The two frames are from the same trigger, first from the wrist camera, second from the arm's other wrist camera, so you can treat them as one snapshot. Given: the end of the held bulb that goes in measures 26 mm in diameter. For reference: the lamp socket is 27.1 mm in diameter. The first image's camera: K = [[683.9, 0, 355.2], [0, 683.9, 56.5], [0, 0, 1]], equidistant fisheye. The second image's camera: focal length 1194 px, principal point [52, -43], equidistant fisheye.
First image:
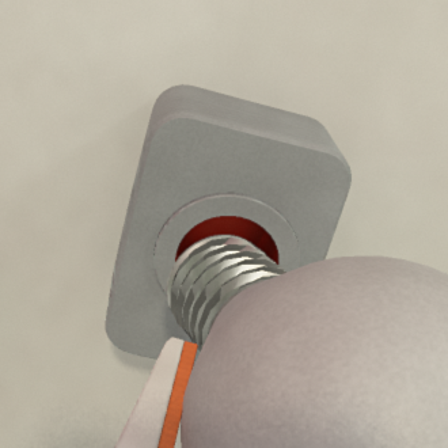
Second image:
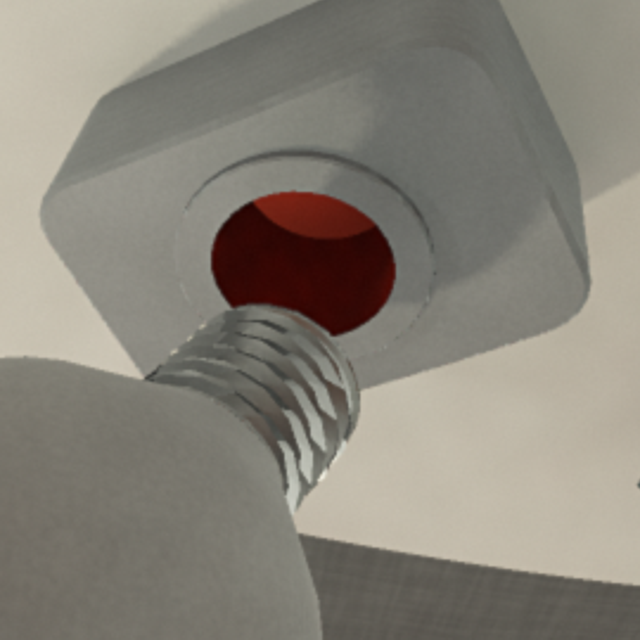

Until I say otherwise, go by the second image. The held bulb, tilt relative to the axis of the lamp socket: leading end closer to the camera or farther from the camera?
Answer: farther
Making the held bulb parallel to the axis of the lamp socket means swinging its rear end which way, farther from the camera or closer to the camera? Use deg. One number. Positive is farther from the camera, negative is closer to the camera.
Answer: 10
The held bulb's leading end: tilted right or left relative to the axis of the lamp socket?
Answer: right
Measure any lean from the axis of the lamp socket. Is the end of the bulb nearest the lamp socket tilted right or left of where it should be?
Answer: right
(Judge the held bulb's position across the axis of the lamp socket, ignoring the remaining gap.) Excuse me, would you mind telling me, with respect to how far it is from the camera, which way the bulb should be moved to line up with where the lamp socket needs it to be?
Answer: Nearer the camera
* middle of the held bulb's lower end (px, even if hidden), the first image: [216, 283]
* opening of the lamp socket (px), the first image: [227, 262]
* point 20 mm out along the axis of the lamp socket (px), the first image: [233, 303]
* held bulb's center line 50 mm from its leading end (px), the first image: [331, 399]
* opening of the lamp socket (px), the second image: [302, 268]
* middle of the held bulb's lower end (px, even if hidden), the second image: [275, 385]
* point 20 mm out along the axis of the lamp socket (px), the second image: [281, 360]
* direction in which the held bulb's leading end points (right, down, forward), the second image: [0.56, -0.16, 0.81]
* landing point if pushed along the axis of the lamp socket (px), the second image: [295, 300]
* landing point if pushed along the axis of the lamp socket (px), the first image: [212, 246]
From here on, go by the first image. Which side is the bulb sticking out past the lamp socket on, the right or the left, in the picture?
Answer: left
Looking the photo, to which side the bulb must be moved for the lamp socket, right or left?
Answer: Right
